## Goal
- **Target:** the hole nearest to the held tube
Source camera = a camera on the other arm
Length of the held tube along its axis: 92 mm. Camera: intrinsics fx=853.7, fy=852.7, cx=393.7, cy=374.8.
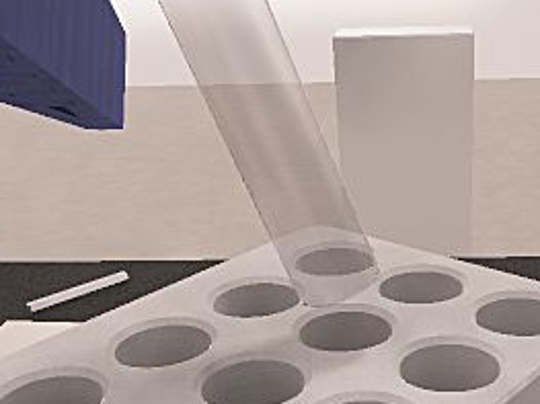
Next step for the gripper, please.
Swing the held tube's upper end 19° to the right and 4° nearer to the camera, pivoting on its tip. Move the held tube 6 mm further from the camera. Then slide it straight in.
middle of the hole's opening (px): (345, 326)
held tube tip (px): (341, 287)
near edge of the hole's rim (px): (346, 348)
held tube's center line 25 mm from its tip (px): (295, 184)
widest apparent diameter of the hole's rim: 93 px
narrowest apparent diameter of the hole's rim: 42 px
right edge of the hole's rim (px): (391, 323)
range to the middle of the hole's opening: 20.2 cm
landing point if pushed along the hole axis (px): (344, 337)
